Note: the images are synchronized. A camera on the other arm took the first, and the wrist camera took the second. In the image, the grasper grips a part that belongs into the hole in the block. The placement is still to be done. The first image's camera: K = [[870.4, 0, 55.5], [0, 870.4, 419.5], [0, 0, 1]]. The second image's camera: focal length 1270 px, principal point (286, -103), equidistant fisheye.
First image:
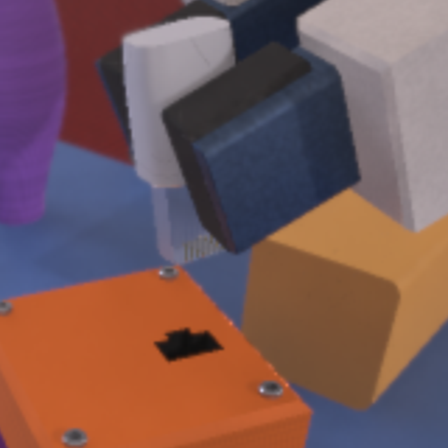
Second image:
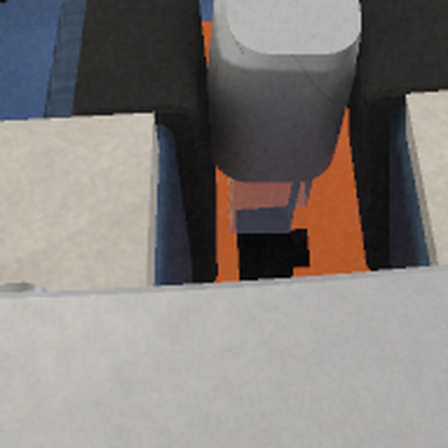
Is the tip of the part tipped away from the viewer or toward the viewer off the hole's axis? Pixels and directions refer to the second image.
toward
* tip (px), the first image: (196, 251)
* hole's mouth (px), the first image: (188, 345)
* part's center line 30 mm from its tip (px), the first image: (179, 77)
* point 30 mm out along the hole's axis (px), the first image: (201, 202)
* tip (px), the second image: (256, 189)
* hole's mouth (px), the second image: (264, 250)
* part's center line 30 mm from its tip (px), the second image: (283, 31)
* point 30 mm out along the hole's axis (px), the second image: (252, 156)
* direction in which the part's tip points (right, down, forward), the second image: [-0.10, 0.68, 0.73]
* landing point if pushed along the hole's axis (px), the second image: (264, 249)
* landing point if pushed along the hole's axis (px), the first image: (188, 346)
